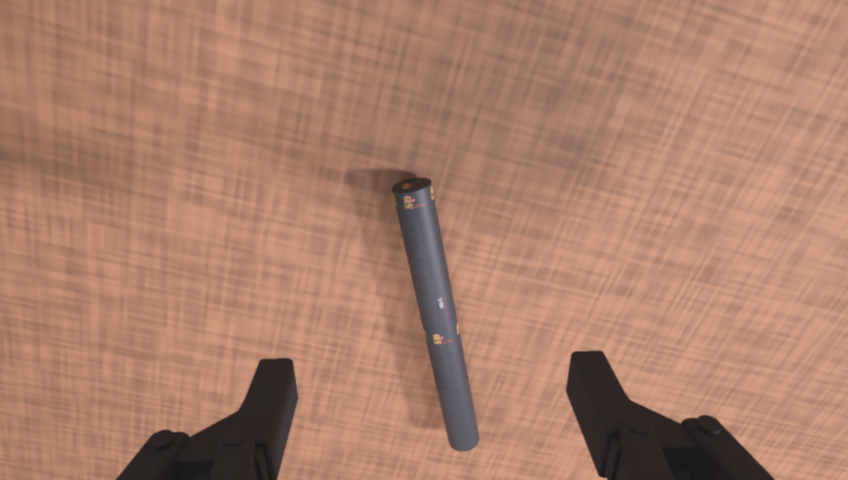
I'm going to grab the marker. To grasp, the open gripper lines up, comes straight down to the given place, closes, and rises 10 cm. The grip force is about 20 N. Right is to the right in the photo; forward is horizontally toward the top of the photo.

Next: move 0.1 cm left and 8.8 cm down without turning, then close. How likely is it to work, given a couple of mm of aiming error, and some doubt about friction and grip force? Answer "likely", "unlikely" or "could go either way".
could go either way

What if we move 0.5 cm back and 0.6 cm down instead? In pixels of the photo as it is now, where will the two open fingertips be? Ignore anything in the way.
(301, 378) and (560, 372)

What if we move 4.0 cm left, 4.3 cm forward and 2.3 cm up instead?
(24, 284) and (415, 276)
